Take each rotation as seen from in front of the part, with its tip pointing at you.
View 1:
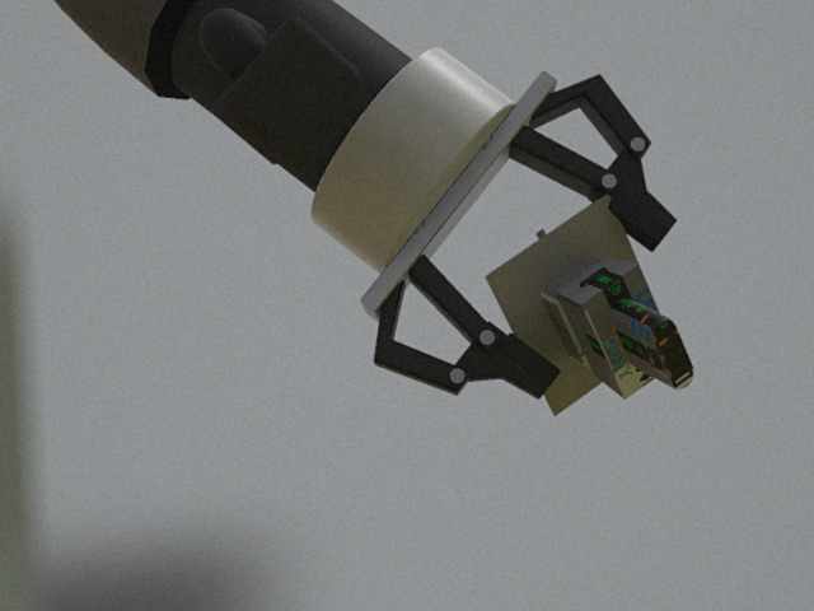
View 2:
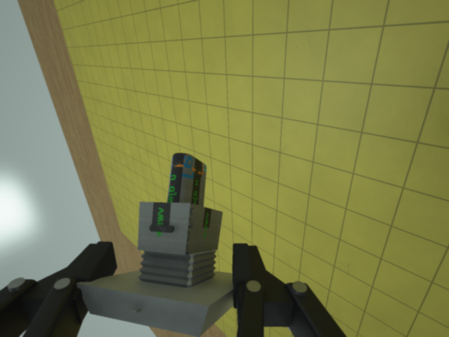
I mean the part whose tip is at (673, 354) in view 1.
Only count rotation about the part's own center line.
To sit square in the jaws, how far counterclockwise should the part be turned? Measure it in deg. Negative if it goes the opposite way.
18

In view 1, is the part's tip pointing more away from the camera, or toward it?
Toward
